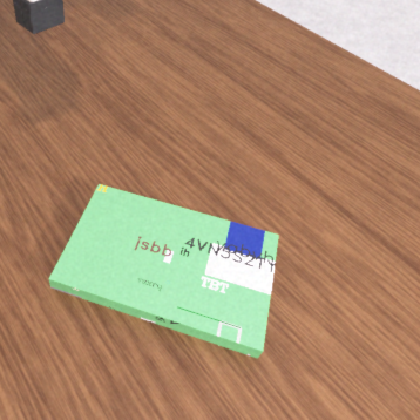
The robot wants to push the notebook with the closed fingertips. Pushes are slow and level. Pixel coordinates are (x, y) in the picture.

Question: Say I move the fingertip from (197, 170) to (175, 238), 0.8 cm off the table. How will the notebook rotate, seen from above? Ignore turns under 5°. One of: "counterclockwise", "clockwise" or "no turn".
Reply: no turn
